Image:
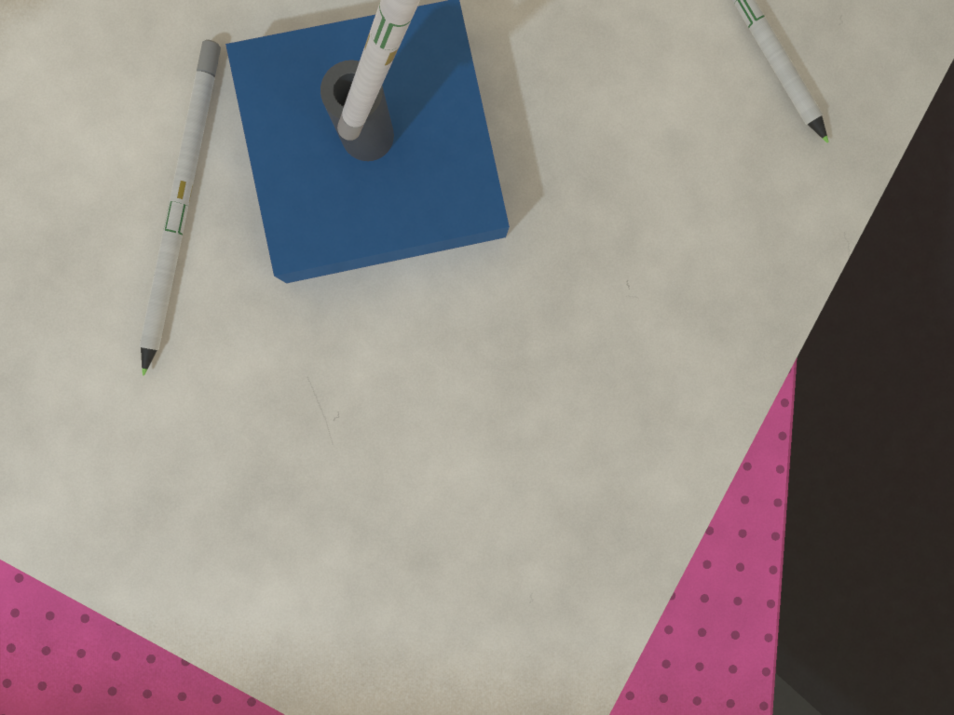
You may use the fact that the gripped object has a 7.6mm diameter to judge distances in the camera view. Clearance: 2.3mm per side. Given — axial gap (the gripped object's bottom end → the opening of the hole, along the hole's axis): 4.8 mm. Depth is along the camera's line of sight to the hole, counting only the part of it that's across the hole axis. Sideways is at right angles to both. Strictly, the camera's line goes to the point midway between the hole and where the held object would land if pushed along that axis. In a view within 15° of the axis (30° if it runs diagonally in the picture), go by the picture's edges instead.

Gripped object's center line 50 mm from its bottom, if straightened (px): (318, 59)
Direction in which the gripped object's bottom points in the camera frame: [-0.30, 0.01, 0.95]
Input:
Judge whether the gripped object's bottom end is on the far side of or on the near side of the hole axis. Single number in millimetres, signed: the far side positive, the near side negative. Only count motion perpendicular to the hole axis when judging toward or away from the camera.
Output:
-14.2
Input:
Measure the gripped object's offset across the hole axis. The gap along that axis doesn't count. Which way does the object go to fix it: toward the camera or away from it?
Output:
Away from the camera, 14.2 mm.
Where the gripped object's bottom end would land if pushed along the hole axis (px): (350, 134)
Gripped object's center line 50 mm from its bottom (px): (372, 69)
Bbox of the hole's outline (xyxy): [333, 73, 369, 108]
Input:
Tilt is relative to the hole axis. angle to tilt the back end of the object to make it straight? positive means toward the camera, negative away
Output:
-7°
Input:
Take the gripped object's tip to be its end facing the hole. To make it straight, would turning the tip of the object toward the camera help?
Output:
Yes
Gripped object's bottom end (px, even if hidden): (348, 129)
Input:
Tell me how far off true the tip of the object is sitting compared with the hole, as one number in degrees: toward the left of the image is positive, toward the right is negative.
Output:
14°
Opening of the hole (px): (351, 90)
